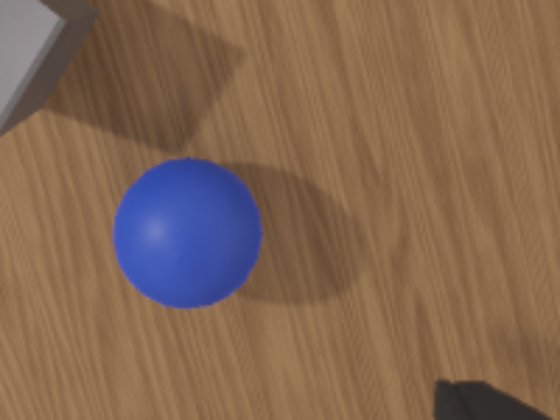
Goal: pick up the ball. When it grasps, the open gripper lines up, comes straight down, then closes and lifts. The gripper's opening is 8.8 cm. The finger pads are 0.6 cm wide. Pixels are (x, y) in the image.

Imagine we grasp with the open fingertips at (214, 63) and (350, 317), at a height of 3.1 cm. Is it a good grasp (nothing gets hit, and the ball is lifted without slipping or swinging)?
No
